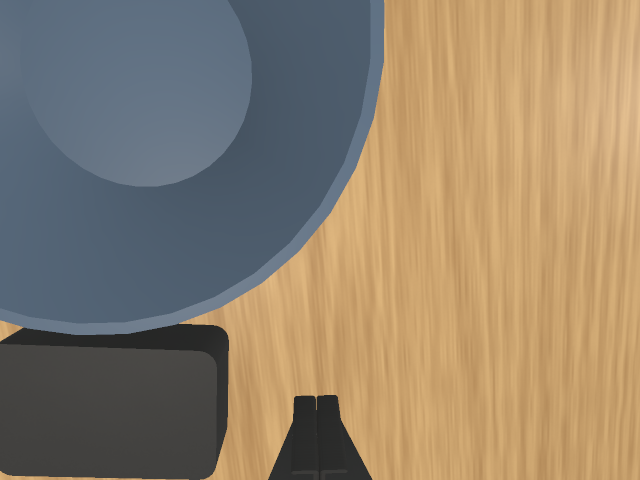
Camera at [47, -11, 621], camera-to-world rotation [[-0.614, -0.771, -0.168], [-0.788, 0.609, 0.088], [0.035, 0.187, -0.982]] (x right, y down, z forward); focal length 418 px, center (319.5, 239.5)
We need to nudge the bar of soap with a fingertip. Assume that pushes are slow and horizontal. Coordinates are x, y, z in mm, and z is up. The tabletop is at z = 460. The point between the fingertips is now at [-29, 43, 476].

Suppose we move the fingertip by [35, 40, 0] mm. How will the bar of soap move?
It slides along with almost no turn.

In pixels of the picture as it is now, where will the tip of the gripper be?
[174, 404]

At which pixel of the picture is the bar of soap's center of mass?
[118, 396]

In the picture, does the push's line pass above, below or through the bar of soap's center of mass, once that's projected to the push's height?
Through it
